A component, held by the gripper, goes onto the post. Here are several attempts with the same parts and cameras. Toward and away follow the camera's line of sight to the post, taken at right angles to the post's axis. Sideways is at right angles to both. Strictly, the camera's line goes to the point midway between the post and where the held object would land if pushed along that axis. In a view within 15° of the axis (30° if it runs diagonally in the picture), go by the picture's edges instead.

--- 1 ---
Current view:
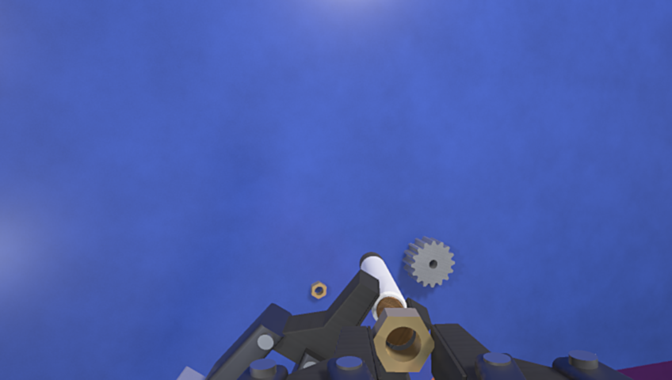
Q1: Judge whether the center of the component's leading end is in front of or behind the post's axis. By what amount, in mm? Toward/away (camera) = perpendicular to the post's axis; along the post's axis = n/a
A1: 0 mm
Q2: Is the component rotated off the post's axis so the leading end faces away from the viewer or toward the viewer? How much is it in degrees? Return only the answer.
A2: 0°
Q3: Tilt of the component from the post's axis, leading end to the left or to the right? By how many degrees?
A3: 0°
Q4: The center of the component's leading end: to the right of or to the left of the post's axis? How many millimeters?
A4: 0 mm

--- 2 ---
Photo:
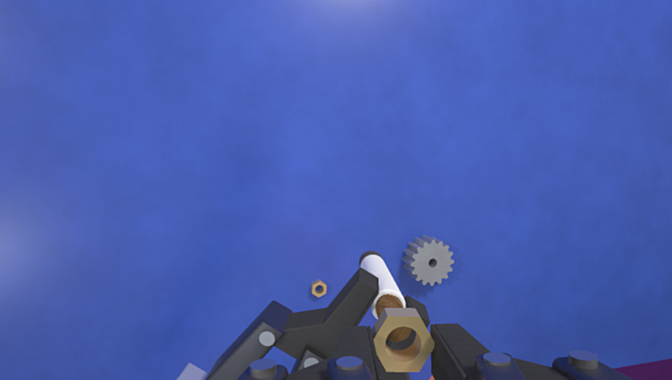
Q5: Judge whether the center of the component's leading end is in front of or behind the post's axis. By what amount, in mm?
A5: 0 mm
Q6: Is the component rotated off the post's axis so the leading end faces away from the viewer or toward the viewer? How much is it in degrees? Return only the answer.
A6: 0°
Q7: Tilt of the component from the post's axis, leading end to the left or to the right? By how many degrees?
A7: 0°
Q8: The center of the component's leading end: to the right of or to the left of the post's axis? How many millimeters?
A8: 0 mm

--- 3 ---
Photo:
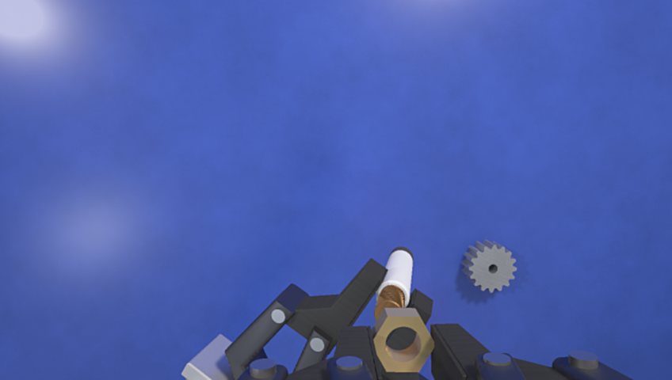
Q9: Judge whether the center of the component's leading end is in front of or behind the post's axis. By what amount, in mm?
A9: 1 mm behind
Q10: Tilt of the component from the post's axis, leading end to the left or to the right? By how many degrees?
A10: 11° left
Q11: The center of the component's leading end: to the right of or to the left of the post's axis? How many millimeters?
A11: 4 mm right

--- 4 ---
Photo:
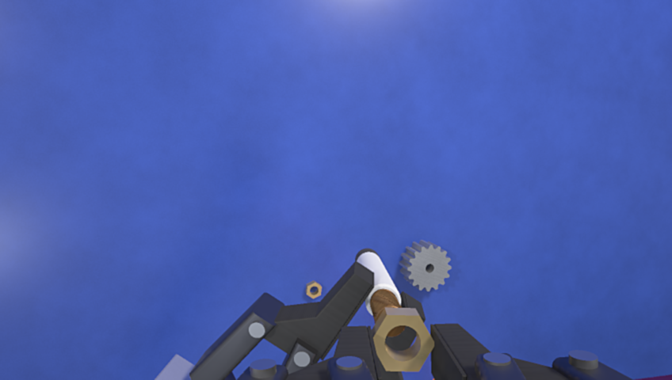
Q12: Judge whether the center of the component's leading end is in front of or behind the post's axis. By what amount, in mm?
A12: 3 mm behind
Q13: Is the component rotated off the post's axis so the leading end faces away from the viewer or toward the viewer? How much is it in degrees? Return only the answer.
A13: 2° away
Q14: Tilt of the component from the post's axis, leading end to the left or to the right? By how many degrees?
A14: 1° right
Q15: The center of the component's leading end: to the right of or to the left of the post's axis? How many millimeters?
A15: 1 mm right

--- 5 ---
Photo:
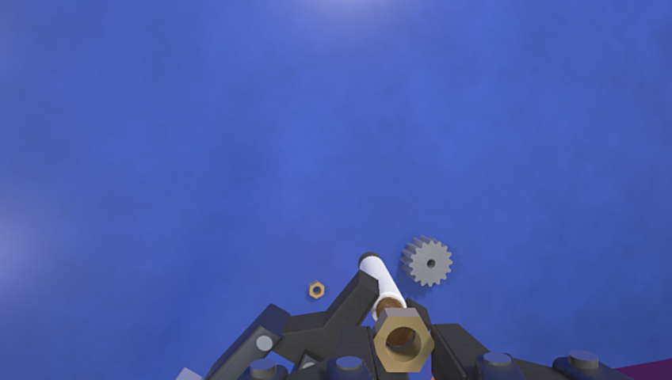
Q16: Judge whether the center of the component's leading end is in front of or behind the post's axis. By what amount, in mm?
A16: 0 mm
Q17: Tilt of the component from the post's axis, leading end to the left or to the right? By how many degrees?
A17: 0°
